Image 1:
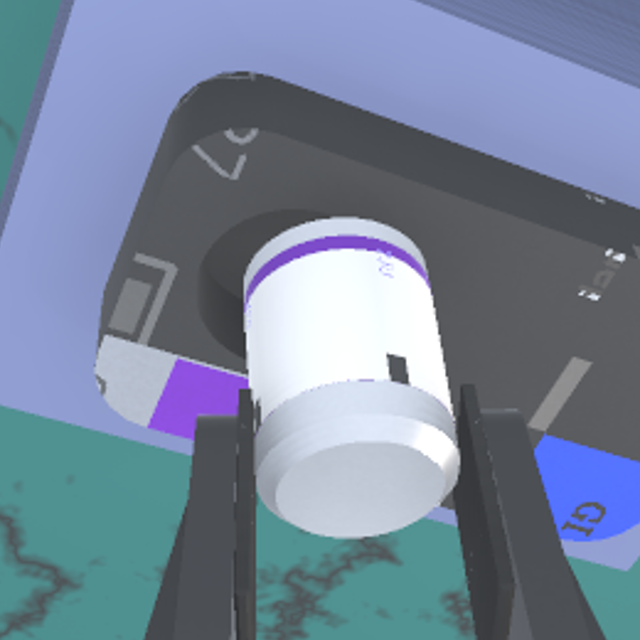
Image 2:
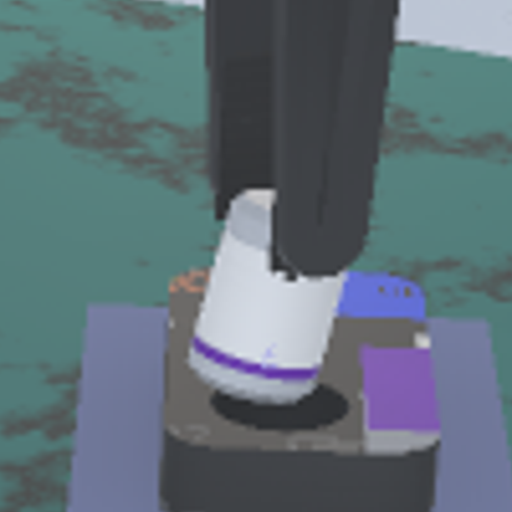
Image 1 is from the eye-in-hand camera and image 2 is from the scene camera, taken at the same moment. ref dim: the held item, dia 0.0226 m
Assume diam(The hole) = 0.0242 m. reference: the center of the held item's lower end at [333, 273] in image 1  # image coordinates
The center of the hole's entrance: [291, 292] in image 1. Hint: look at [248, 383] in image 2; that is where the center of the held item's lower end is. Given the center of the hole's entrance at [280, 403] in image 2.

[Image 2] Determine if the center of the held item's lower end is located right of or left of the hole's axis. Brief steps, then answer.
Leading end at [248, 383], hole at [280, 403]
Gap along the axis ≈ 2.1 mm
Pushed straight in, it lands at [247, 395]
Its miss has a component of 34.0 px left
Scale that way ≈ 5.76 px/mm
Offset = 34.0 / 5.76 = 5.9 mm
=> left
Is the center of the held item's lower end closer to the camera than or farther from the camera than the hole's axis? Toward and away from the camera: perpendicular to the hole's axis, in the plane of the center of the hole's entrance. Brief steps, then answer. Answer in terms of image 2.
Image 2: leading end at [248, 383], hole at [280, 403]
Image 1: leading end at [333, 273], hole at [291, 292]
Let g be the gap along the axis, d the offset away from image 2's camera, and s the offset to the right in image 2
s ≈ -5.9 mm
In image 2 it looks 3.1 mm out along the axis: 0.92 g + 0.39 d = 3.1
In image 1 it looks 5.4 mm across the axis (right is positive): 0.88 d - 0.47 s = 5.4
Solving: g = 2.1 mm, d = 3.0 mm
=> farther
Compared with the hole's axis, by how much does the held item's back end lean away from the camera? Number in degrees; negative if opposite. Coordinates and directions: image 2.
6
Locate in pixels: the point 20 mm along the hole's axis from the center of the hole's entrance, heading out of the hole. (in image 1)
[299, 391]
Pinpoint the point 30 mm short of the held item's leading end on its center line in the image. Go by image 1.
[358, 471]
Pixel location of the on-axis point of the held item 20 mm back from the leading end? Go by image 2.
[278, 275]
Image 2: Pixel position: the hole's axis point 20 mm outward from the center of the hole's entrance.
[289, 296]
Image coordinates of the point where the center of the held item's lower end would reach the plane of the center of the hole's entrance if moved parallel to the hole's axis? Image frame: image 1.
[332, 263]
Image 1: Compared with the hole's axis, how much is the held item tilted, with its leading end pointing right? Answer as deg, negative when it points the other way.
0
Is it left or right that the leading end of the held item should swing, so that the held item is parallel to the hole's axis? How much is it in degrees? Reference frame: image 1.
0°
